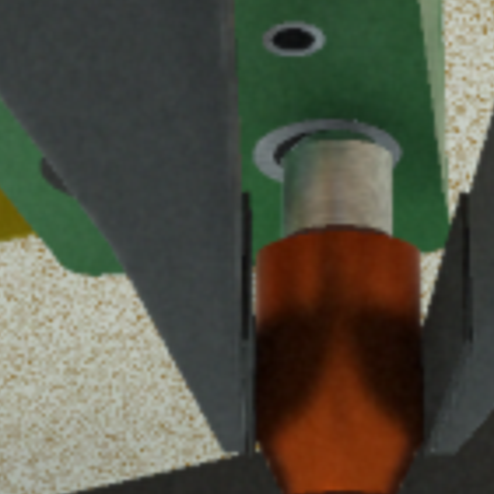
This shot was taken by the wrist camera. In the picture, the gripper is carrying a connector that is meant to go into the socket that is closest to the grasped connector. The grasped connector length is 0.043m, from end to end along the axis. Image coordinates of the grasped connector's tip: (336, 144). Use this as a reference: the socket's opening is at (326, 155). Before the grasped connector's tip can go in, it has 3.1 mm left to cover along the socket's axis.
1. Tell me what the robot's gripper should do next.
Tilt the connector's rear end 6° towards the camera, pivoting on its tip. Shift the connector 1.2 mm left and 8.7 mm away from the camera. Then push it straight in.
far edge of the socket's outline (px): (327, 179)
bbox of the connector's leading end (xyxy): [298, 129, 374, 158]
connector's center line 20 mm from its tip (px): (338, 307)
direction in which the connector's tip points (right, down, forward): [0.00, -0.99, 0.14]
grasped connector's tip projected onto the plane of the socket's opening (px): (336, 121)
